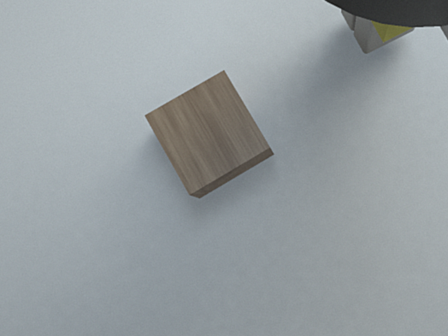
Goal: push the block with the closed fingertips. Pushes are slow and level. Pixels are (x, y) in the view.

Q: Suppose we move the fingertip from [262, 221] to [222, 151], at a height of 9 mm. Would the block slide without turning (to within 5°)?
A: Yes.
